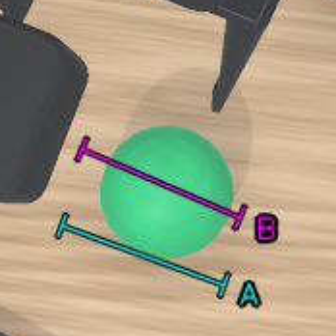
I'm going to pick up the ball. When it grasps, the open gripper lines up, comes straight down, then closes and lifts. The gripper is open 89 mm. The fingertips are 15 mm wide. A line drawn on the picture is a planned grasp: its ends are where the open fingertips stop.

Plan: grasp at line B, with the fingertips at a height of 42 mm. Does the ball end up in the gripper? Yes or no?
Yes
